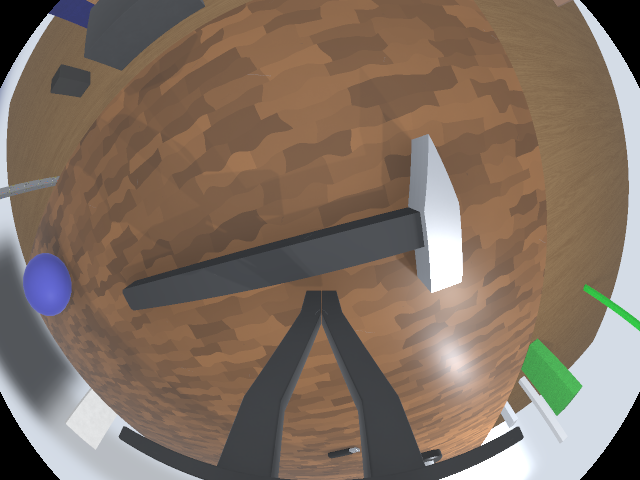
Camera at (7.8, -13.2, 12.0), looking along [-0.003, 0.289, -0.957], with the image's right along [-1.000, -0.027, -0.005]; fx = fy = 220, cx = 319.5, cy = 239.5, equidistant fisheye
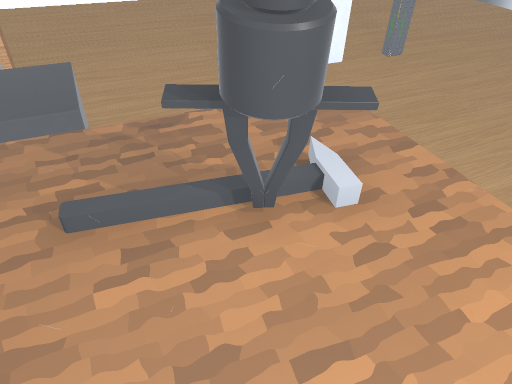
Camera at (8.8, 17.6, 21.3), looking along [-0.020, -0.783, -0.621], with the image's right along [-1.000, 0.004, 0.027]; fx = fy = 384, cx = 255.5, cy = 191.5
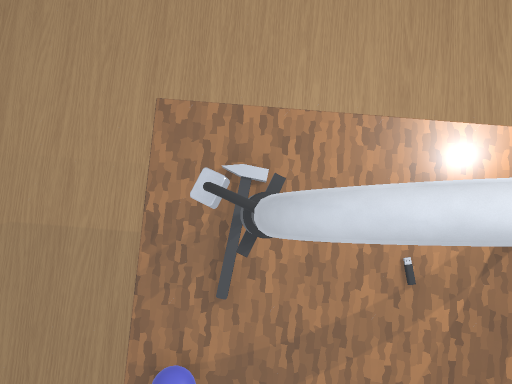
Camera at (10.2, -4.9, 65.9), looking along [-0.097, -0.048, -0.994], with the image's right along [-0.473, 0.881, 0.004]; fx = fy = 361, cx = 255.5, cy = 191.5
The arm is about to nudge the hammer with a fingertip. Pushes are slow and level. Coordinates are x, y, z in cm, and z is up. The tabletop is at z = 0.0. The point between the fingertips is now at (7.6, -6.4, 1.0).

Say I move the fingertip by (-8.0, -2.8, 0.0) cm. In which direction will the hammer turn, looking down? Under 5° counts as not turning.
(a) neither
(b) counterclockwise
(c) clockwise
b

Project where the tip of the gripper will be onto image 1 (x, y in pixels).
(453, 254)

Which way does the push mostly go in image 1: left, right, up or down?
right

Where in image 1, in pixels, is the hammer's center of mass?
(407, 234)

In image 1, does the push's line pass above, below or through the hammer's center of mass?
Below it
